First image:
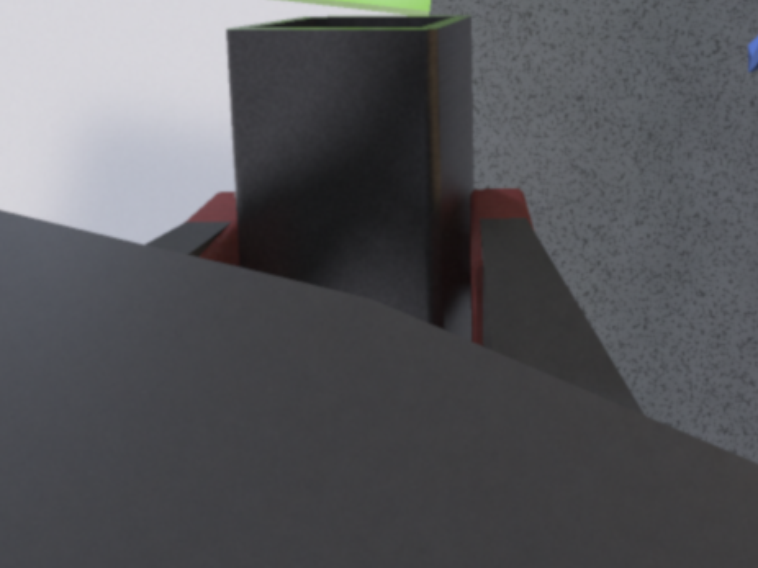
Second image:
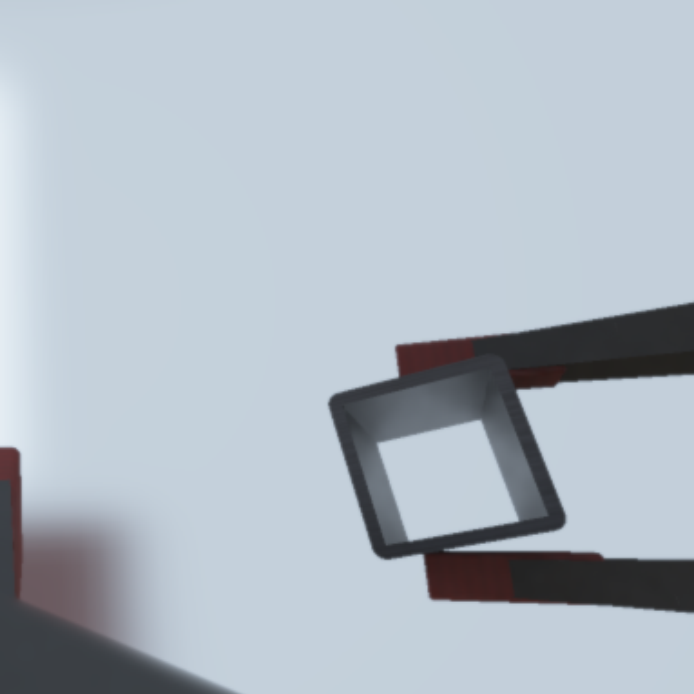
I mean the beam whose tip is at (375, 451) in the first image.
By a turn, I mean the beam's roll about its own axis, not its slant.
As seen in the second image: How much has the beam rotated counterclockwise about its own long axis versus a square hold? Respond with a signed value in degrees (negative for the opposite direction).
10
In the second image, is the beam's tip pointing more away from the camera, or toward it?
Toward
